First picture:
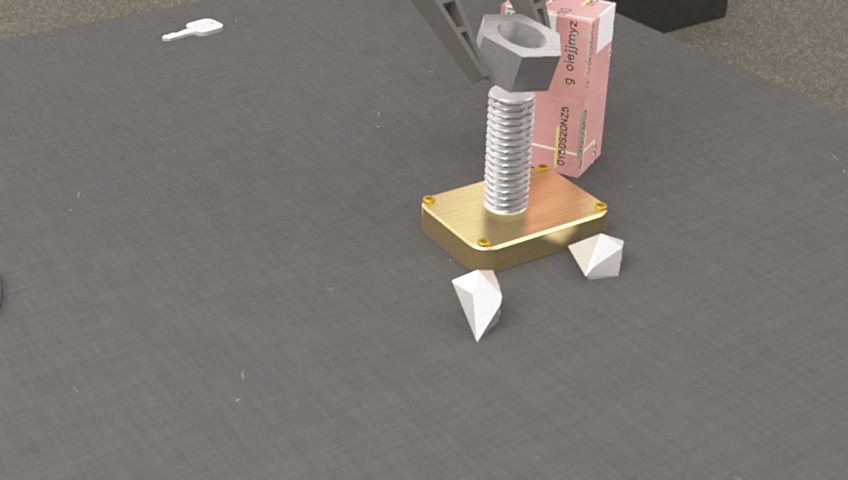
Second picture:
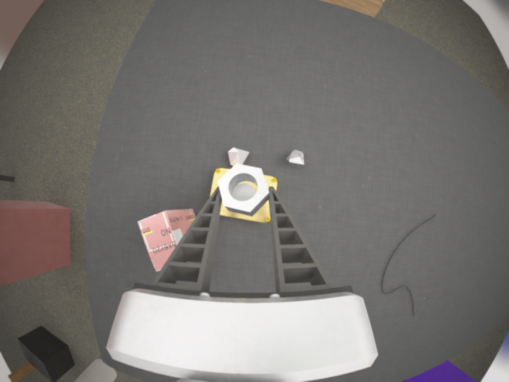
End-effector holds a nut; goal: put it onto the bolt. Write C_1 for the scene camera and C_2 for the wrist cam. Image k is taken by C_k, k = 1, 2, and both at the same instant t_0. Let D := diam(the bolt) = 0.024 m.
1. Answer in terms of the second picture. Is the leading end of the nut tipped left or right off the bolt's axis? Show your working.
Leading end at (245, 193)
20 mm back along its center line: (242, 186)
If it were straight, that would be at (245, 192)
The difference has a component of 2.3 px left
At about 1.21 px/mm, that's 2.3 / 1.21 = 1.9 mm
Its upper end leans asin(1.9 / 20) = 5° that way, so its leading end points right
=> right
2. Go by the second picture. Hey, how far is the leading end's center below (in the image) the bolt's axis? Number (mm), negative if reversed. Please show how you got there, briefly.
Leading end at (245, 193), bolt at (243, 194)
Gap along the axis ≈ 12.0 mm
Pushed straight on, it lands at (246, 194)
Its miss has a component of 0.1 px up in the image
Scale that way ≈ 1.02 px/mm
Offset = 0.1 / 1.02 = 0.1 mm
=> -0.1
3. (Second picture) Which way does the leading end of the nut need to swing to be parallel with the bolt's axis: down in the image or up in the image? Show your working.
Leading end at (245, 193)
20 mm back along its center line: (242, 186)
If it were straight, that would be at (245, 192)
The difference has a component of 5.9 px up in the image
At about 1.21 px/mm, that's 5.9 / 1.21 = 4.9 mm
Its upper end leans asin(4.9 / 20) = 14° that way, so its leading end points down in the image
=> up
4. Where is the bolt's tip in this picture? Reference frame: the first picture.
(512, 91)
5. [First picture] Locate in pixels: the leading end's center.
(509, 70)
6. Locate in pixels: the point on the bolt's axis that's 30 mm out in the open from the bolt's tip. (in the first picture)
(515, 34)
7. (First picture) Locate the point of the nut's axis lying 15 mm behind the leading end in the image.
(518, 44)
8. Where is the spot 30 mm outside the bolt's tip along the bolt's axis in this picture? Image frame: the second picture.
(242, 193)
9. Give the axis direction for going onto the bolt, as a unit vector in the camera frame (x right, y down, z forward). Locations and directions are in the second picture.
[0.00, 0.05, 1.00]
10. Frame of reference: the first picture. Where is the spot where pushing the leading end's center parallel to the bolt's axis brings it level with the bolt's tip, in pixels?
(508, 93)
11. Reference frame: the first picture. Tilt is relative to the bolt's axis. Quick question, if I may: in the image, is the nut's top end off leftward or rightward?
It is off 14° rightward.
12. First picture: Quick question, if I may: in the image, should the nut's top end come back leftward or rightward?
It should come back 14° leftward.
